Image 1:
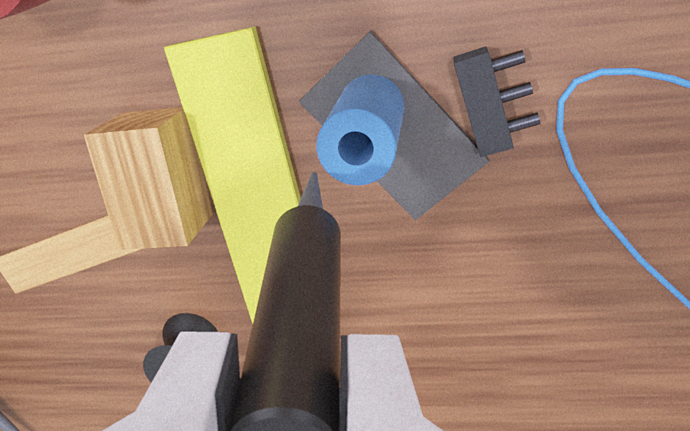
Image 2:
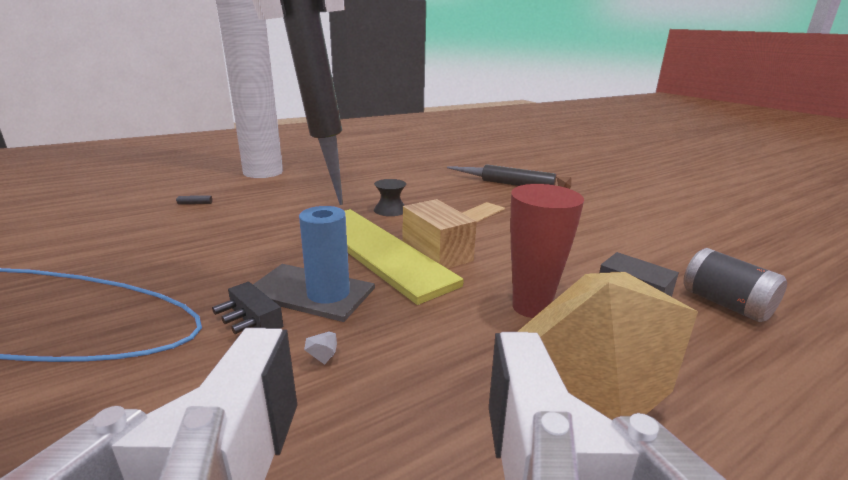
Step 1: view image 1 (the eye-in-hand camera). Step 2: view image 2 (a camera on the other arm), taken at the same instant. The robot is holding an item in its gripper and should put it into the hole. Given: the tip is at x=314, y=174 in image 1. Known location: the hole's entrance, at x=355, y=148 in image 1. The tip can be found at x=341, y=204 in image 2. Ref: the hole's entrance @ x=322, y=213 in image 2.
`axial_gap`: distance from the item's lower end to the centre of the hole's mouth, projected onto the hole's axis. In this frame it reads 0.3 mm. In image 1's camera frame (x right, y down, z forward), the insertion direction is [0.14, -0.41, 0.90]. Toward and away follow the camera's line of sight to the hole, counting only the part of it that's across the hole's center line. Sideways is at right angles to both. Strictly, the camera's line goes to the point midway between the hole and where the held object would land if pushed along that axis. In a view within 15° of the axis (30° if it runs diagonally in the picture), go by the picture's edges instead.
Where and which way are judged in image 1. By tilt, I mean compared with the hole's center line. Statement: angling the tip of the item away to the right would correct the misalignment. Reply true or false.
true
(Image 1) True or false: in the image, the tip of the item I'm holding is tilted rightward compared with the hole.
False
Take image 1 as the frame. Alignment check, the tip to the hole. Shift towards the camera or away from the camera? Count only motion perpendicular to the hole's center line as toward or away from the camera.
Towards
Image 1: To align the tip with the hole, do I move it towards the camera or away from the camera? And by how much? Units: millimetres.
14.0 mm towards
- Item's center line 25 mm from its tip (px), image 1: x=310, y=207
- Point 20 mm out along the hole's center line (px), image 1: x=347, y=170
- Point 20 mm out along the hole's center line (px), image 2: x=319, y=179
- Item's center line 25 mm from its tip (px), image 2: x=332, y=163
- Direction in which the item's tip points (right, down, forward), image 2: [0.10, 0.88, 0.47]
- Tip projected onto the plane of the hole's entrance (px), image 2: x=341, y=204
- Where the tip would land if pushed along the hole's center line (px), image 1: x=314, y=174
